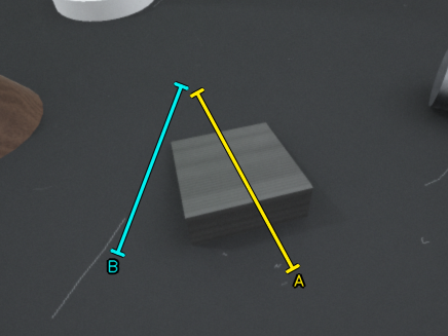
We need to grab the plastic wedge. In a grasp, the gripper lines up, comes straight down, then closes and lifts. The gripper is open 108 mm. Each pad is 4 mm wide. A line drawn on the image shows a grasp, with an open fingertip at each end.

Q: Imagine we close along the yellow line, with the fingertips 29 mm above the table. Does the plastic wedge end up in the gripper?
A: No.
